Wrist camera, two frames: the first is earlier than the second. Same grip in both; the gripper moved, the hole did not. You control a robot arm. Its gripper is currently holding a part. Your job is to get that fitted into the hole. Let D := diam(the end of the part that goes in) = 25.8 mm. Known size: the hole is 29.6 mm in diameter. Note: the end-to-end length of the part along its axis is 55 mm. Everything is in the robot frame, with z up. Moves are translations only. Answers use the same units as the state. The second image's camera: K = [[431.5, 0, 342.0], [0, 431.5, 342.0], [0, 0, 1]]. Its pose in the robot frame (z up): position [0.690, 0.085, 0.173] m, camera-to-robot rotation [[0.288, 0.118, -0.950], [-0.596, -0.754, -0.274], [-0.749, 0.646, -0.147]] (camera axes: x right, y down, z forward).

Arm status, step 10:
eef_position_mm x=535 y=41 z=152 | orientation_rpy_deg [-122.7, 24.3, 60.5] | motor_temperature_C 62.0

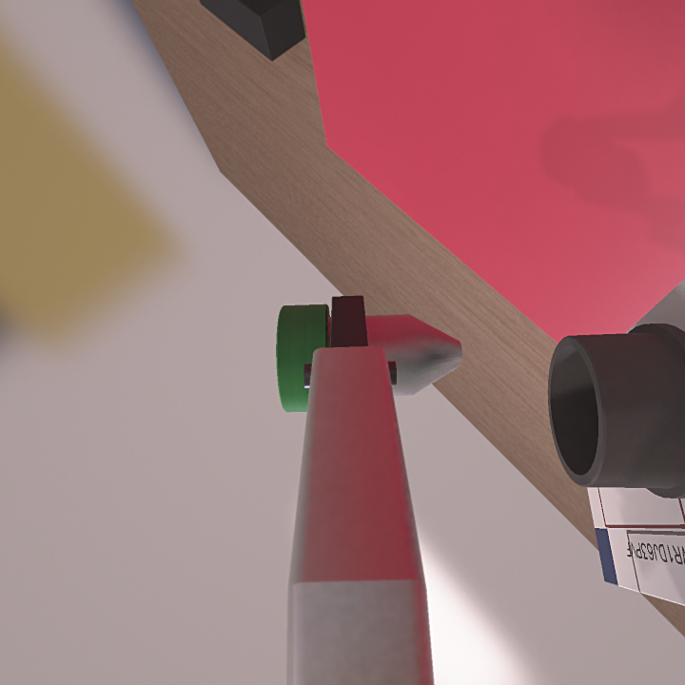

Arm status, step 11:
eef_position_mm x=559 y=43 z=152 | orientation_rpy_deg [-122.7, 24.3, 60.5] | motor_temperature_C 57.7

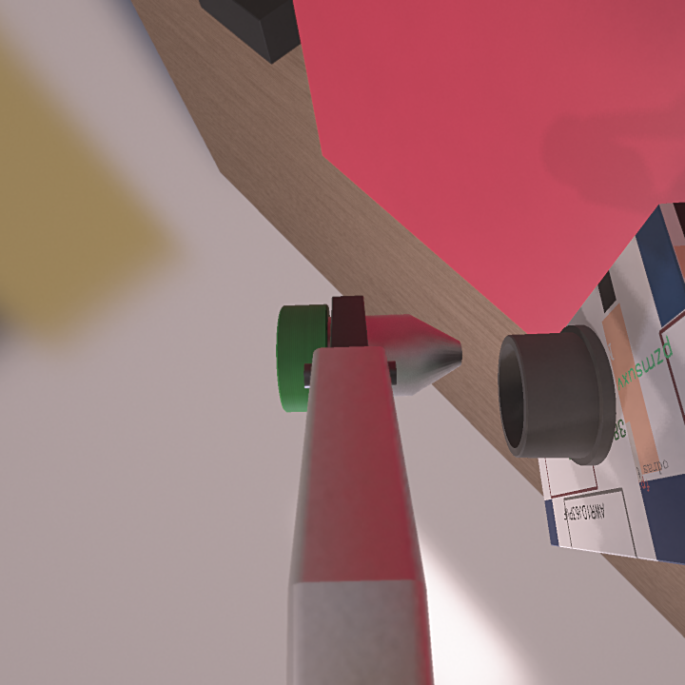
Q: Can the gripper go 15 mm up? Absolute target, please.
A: x=559 y=43 z=167
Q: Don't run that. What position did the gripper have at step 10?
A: x=535 y=41 z=152
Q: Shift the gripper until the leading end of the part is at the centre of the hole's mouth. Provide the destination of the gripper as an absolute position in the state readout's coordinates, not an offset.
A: x=576 y=31 z=153
